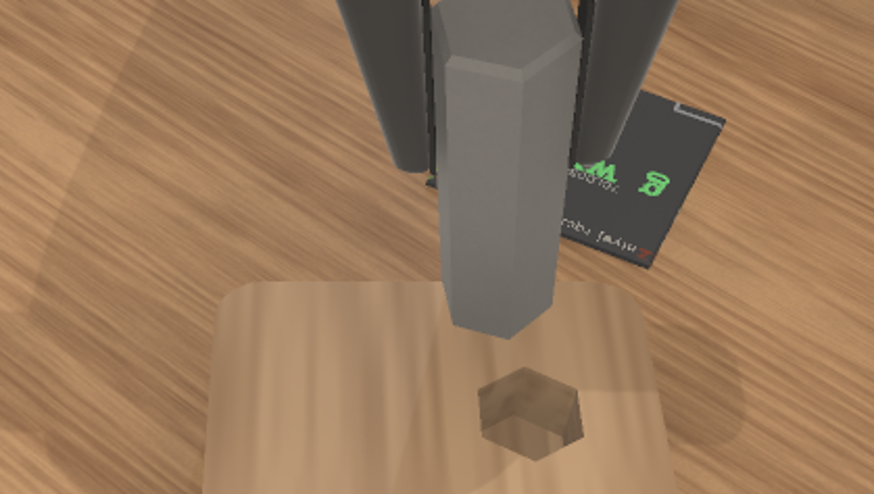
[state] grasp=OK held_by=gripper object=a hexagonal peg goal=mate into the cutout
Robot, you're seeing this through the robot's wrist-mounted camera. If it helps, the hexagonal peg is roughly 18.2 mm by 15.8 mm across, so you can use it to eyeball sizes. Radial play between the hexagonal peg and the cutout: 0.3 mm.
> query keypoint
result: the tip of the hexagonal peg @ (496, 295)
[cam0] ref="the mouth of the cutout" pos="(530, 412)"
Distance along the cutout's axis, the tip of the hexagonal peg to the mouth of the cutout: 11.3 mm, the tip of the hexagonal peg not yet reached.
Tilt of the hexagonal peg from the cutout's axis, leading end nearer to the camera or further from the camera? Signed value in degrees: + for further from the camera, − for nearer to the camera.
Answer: 8
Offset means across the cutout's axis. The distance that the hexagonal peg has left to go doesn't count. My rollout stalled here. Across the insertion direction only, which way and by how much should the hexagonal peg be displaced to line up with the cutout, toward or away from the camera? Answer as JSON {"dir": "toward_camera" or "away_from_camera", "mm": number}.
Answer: {"dir": "toward_camera", "mm": 13}
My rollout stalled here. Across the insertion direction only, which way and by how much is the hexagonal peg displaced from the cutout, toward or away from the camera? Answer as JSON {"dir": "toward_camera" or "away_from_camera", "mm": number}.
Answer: {"dir": "away_from_camera", "mm": 13}
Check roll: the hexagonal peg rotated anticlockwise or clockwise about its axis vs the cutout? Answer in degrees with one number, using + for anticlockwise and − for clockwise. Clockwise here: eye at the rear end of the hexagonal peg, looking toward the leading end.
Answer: 8
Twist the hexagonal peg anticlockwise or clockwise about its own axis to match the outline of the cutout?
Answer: clockwise
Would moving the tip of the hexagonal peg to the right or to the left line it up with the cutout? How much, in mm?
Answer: right, 9 mm
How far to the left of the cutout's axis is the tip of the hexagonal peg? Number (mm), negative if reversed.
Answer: 9
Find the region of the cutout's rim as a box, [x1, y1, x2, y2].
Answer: [478, 369, 583, 458]
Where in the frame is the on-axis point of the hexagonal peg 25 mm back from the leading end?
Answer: (499, 191)
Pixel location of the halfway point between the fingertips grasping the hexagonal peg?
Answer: (501, 151)
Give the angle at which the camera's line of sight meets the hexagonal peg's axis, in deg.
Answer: 34°
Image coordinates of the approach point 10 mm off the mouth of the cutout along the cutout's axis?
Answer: (539, 374)
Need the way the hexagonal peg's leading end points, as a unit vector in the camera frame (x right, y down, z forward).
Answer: [0.08, 0.40, 0.91]
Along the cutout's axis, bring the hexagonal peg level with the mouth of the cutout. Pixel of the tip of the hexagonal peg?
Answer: (487, 340)
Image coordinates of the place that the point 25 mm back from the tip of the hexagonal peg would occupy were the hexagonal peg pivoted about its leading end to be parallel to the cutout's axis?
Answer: (517, 173)
